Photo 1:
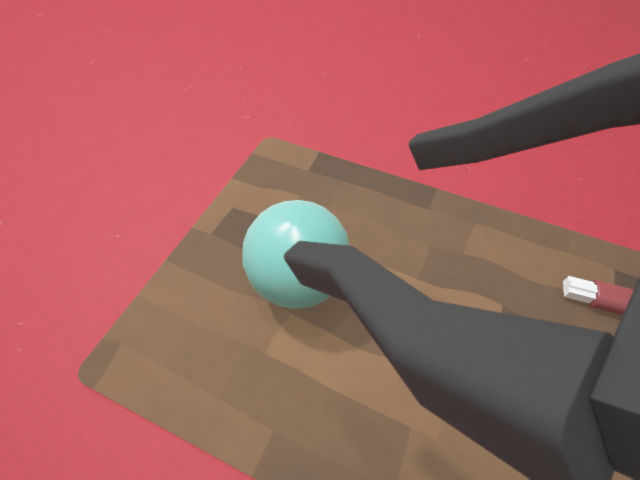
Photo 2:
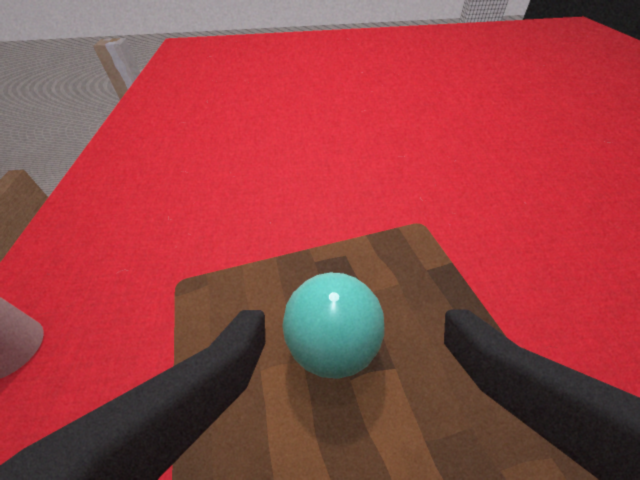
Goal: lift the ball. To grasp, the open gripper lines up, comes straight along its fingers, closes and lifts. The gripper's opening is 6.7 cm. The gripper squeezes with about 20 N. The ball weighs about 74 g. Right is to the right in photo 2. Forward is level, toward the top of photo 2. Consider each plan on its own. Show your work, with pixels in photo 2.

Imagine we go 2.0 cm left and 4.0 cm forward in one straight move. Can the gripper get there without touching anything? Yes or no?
Path of the gripper's tip: [354, 328] to [304, 247]
Height above the table: 9.9 cm to 9.9 cm
Nothing is in the way.
Answer: Yes

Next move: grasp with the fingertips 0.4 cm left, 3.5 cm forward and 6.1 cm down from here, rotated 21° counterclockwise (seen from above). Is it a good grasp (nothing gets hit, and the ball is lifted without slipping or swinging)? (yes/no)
Open fingertips: [282, 338] and [386, 301]
Their height above the table: 3.9 cm
Way in: clear.
The fingers overlap it by 2.5 cm from their tips.
Width at the pads: 5.9 cm
Once gripped, the pads press on it about 15° from head-on.
Weight: about 74 g
Center of mass: [333, 323]
The pads can hold that.
Answer: yes

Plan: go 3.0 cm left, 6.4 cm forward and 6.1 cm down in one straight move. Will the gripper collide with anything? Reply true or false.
Path of the gripper's tip: [354, 328] to [295, 278]
Height above the table: 9.9 cm to 3.8 cm
After 6.2 cm, a finger hits the ball at [368, 300].
Answer: true
